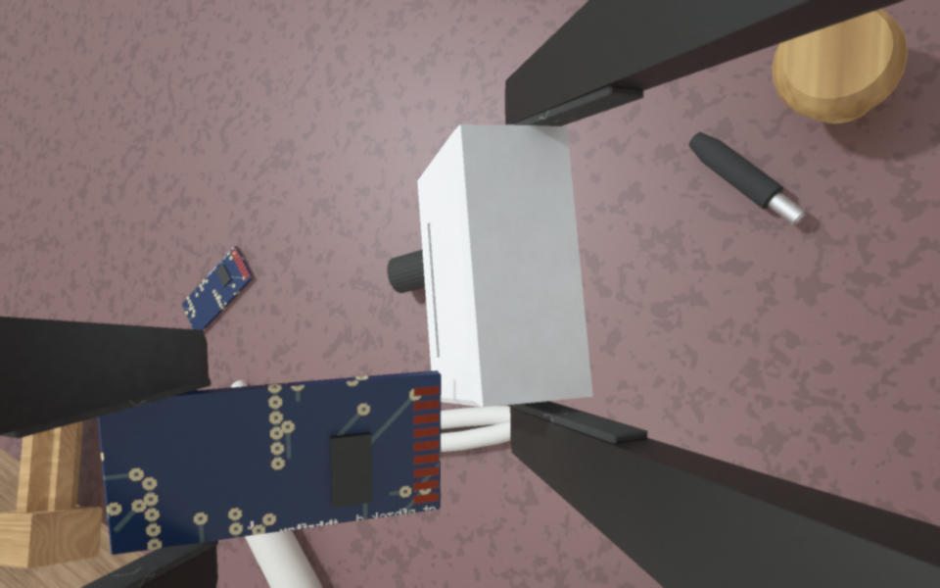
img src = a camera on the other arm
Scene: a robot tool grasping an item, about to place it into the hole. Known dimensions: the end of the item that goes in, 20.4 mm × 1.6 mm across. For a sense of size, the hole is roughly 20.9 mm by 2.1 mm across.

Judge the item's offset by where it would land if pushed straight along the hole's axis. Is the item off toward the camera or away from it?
toward
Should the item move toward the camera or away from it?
away
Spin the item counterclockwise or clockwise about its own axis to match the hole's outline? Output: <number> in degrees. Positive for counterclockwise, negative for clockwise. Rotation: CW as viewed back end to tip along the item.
19
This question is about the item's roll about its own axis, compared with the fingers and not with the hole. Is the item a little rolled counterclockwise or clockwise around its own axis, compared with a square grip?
clockwise
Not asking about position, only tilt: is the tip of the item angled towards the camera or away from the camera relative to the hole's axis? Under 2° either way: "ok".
ok
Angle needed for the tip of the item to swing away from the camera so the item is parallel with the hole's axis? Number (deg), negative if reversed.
-1
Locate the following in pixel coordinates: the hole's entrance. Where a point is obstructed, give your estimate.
[433, 289]
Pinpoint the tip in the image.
[439, 440]
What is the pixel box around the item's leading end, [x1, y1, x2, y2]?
[438, 369, 441, 509]
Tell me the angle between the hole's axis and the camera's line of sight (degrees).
77
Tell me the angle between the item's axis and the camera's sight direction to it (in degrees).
76
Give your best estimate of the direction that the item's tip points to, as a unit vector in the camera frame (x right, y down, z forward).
[0.96, -0.05, 0.29]
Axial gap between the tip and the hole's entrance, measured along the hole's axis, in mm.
2.1 mm
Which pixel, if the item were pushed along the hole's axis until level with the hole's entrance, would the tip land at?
[454, 438]
